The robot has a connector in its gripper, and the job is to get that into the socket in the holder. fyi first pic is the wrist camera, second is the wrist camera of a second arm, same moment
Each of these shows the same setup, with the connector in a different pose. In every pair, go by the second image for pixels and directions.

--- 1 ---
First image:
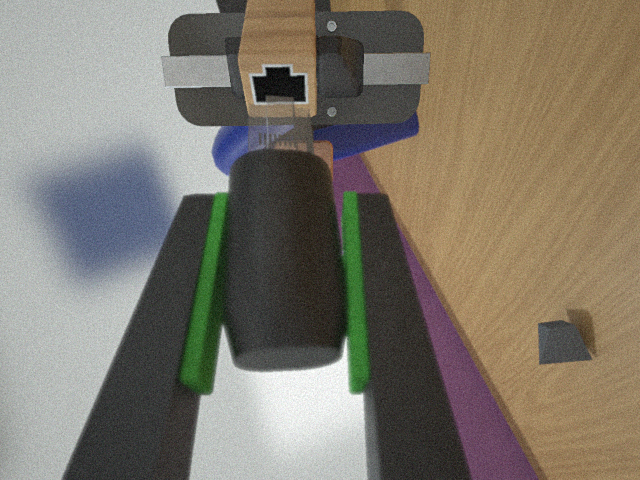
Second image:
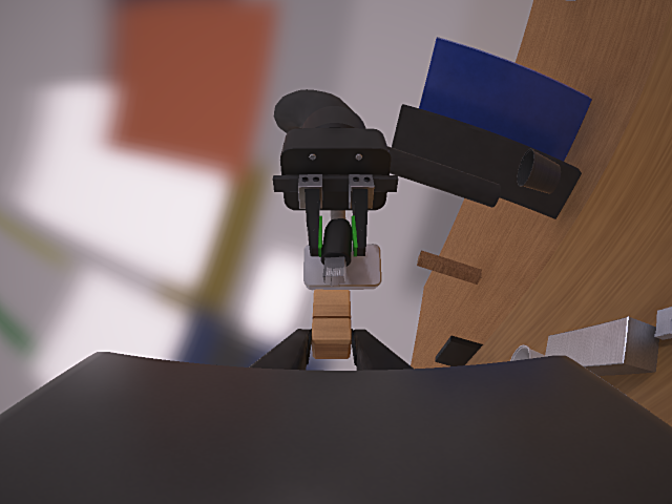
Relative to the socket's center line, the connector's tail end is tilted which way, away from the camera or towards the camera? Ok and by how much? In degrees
0°

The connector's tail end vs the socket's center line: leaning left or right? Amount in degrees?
right, 4°

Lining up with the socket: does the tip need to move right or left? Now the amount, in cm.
left, 0.10 cm
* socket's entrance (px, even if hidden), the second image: [331, 299]
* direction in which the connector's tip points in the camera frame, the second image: [-0.08, 0.70, -0.71]

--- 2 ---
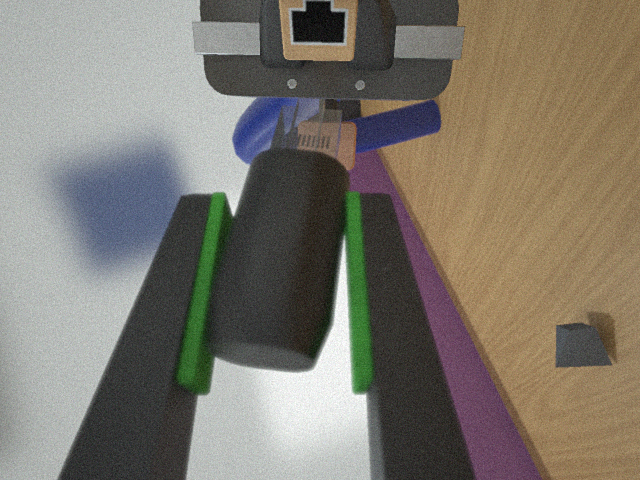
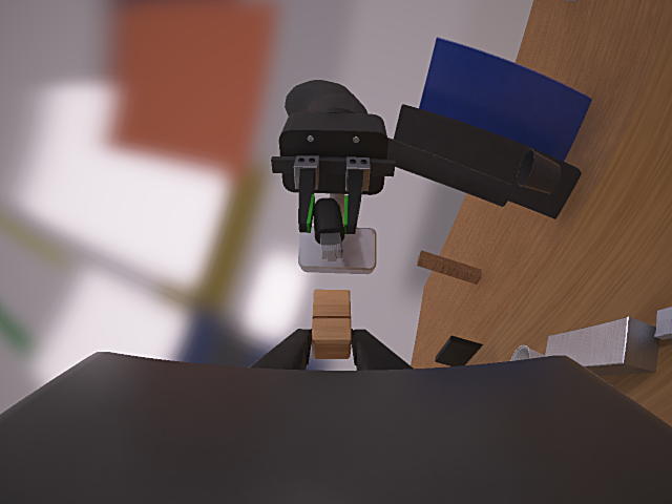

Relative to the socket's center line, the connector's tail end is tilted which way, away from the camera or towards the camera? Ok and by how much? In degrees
0°

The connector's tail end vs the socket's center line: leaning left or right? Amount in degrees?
left, 5°

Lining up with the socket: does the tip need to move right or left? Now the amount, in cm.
0.00 cm
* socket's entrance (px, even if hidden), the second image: [331, 299]
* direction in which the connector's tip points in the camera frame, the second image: [0.08, 0.69, -0.72]

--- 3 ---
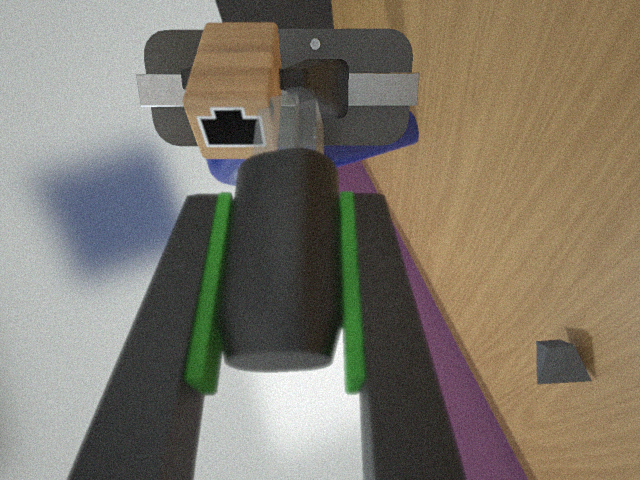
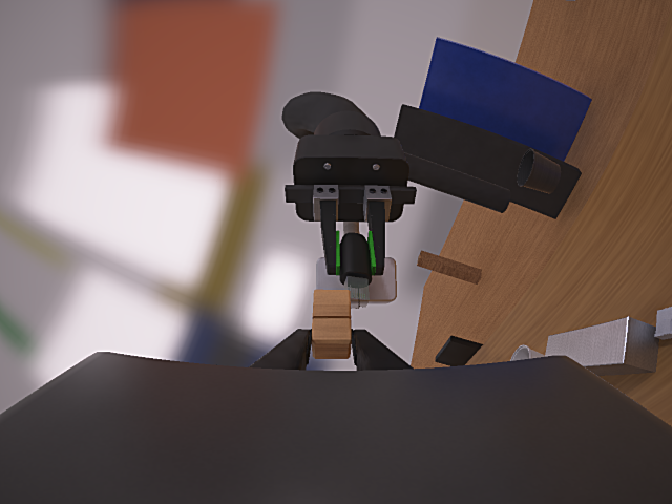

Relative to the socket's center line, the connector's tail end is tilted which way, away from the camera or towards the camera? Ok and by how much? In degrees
towards, 2°

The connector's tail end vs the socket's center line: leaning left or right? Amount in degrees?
0°

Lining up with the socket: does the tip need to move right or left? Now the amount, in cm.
left, 1.29 cm
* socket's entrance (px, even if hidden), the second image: [331, 299]
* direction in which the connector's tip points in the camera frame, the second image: [-0.01, 0.73, -0.69]

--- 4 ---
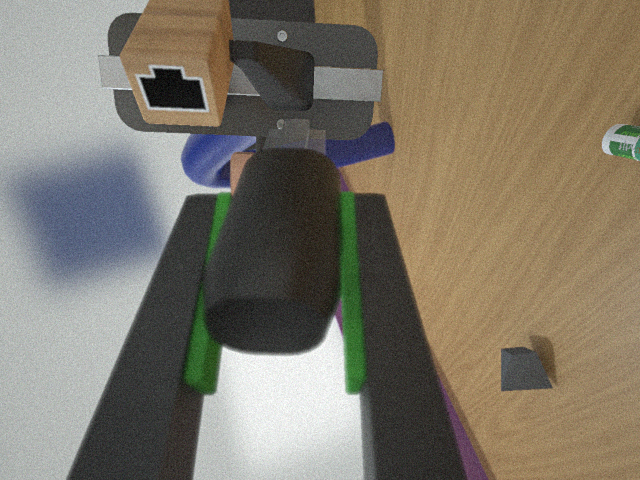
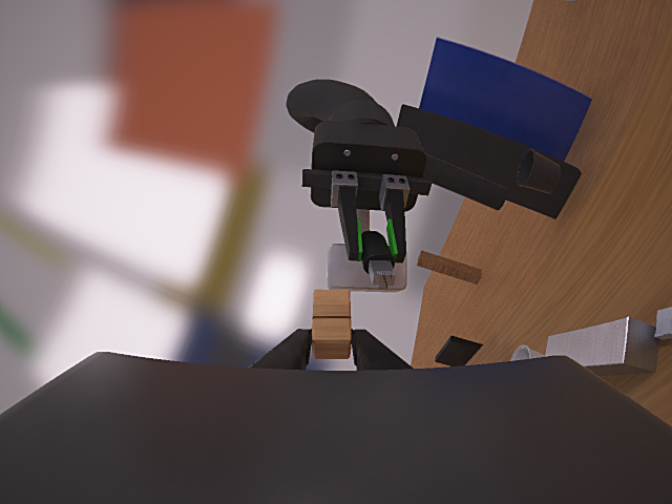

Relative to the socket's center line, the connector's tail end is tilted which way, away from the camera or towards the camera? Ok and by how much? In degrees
away, 14°

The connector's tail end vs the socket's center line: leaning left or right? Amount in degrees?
left, 5°

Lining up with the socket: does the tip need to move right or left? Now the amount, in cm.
left, 2.72 cm
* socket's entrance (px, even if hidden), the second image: [331, 299]
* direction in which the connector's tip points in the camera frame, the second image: [0.05, 0.49, -0.87]
